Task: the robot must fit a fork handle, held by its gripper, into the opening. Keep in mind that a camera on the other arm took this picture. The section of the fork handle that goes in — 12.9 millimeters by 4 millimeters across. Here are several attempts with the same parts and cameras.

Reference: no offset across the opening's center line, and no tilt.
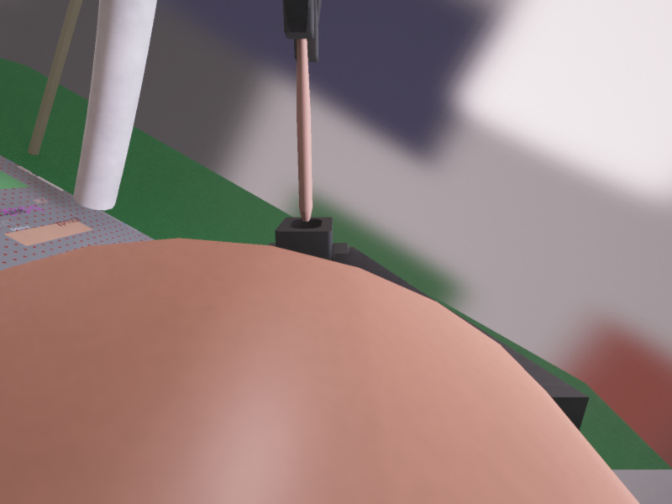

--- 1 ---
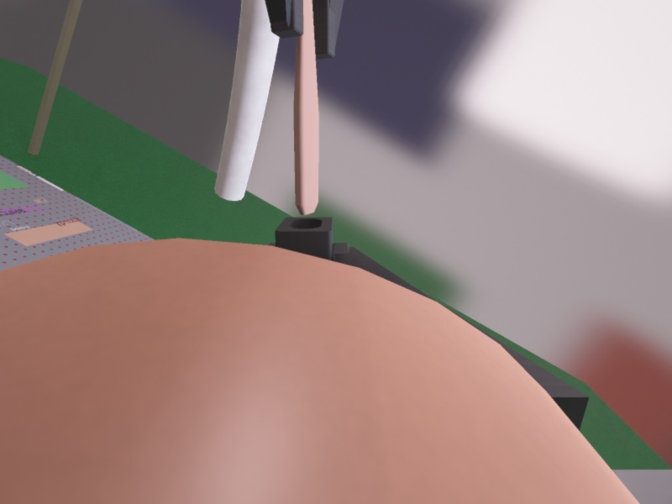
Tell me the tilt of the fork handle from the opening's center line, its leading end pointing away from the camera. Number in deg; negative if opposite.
2

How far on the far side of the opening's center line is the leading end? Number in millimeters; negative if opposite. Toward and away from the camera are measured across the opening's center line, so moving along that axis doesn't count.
5.2

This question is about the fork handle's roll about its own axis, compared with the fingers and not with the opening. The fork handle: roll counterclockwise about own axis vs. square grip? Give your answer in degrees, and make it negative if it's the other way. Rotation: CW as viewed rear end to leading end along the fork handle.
-6
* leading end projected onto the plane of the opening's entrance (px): (307, 220)
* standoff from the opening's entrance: 3.0 mm
